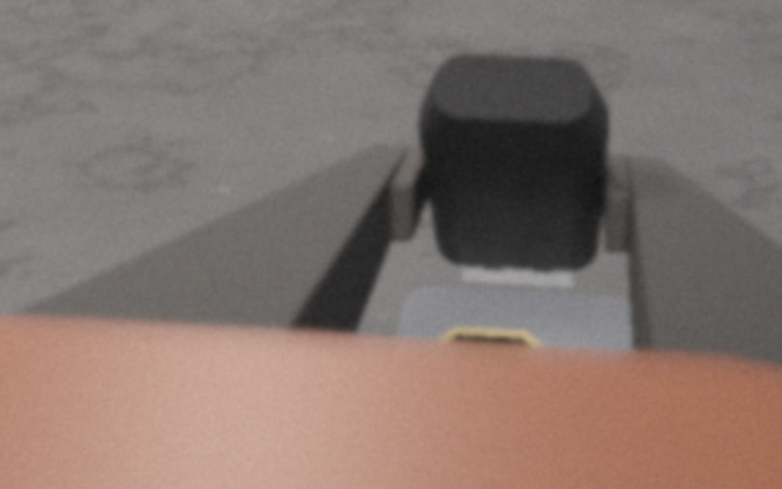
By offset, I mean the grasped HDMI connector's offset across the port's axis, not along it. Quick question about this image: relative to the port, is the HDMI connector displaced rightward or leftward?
It's displaced rightward.
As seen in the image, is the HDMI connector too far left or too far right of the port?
Too far right
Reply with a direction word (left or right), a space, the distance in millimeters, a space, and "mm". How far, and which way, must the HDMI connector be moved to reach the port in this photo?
left 4.9 mm
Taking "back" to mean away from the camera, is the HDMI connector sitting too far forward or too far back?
too far forward
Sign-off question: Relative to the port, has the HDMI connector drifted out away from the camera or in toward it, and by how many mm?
In toward the camera, 1.0 mm
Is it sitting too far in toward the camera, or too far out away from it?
Too far in toward the camera
